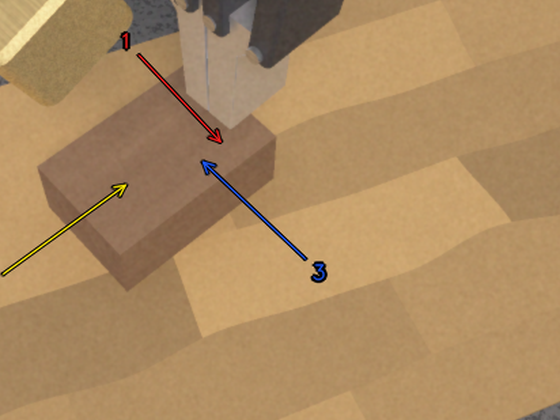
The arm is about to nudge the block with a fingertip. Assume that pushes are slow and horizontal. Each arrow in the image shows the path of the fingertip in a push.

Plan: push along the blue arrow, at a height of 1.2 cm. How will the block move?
It slides, and turns counterclockwise by about 25° (seen from above).
